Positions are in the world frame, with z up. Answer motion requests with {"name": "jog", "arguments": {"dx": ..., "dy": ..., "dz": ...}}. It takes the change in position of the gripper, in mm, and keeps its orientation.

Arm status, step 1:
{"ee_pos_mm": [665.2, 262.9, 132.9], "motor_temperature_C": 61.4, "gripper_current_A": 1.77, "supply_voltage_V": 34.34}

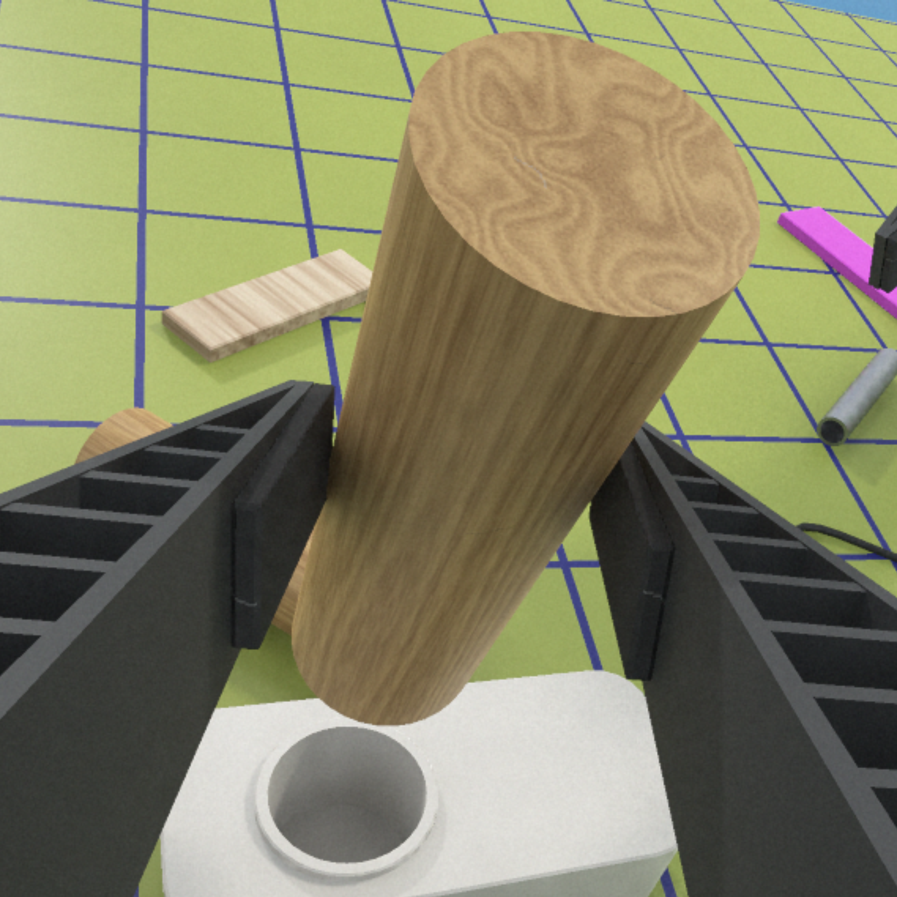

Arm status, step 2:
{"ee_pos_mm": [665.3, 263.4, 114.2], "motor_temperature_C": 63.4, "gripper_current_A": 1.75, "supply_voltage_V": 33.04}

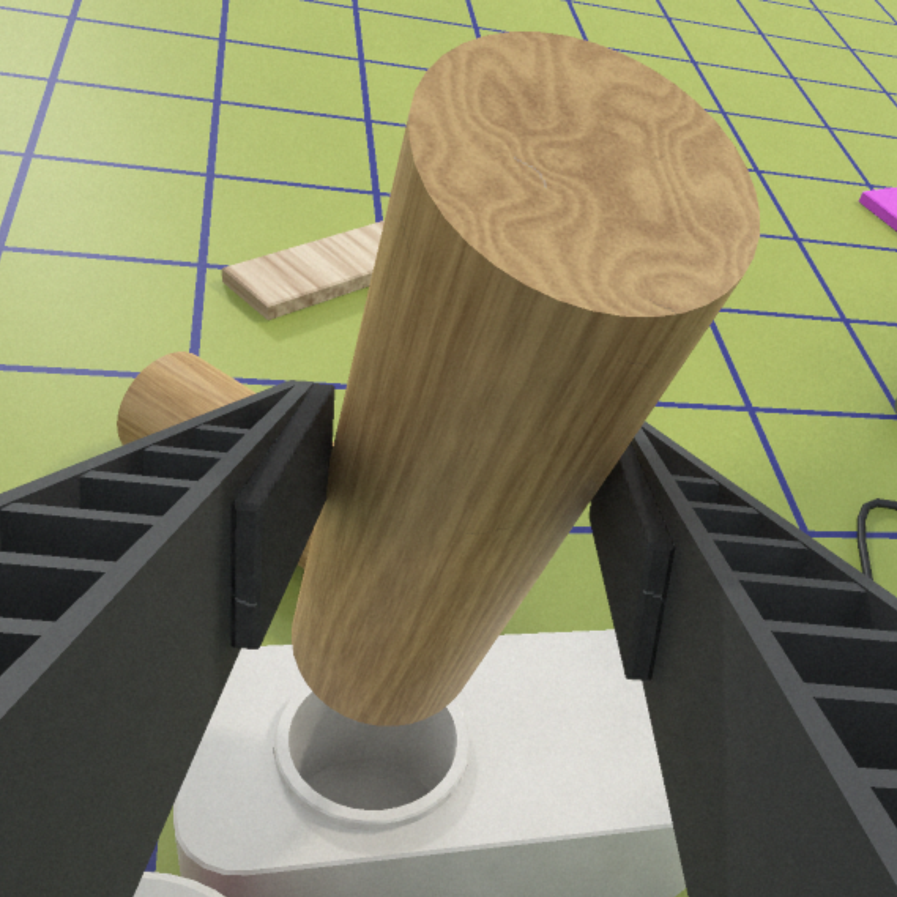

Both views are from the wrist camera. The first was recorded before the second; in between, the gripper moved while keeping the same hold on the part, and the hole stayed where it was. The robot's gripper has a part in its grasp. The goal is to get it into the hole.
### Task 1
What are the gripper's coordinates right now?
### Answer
[665.3, 263.4, 114.2]
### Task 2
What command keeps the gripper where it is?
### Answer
{"name": "jog", "arguments": {"dx": 0.0, "dy": 0.0, "dz": 0.0}}
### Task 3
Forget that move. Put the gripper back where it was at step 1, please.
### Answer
{"name": "jog", "arguments": {"dx": -0.1, "dy": -0.5, "dz": 18.7}}
